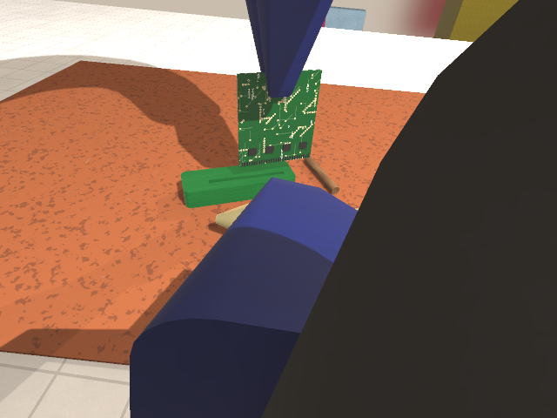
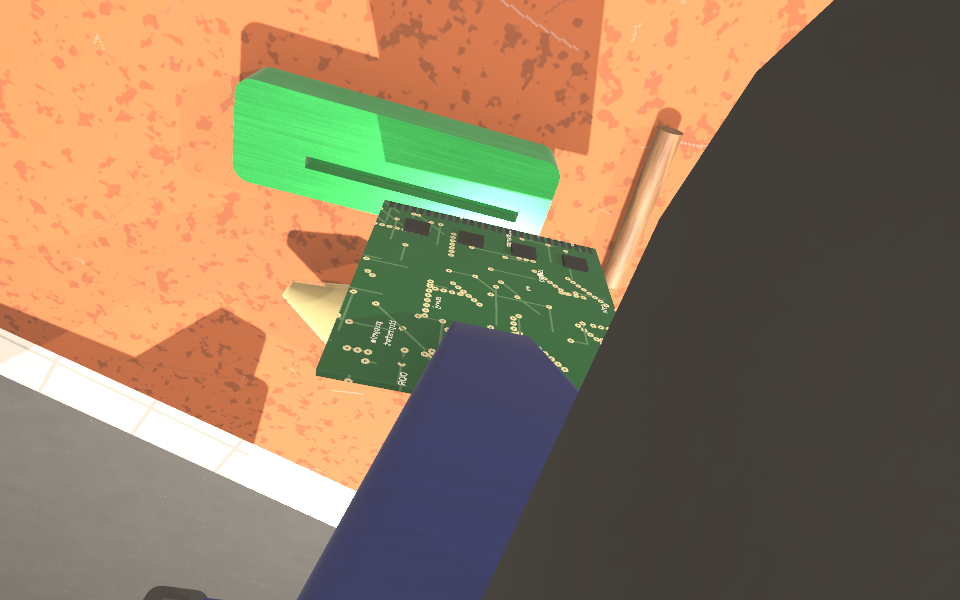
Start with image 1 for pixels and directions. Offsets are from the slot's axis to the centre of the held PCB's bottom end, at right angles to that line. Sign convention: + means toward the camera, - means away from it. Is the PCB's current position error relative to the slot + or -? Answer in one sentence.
The error is -.
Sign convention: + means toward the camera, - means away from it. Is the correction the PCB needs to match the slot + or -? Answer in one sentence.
The correction is +.
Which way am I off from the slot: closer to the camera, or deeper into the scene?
Deeper into the scene.
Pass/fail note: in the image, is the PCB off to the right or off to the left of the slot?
Off to the right
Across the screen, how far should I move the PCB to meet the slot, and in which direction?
22.1 mm to the left
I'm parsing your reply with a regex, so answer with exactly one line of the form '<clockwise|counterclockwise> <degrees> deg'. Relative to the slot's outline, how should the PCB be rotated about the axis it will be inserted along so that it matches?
clockwise 2 deg
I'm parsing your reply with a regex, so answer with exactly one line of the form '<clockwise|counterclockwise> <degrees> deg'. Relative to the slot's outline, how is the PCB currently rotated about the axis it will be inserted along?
counterclockwise 2 deg
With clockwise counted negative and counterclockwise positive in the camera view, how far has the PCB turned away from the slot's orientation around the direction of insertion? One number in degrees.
+2°
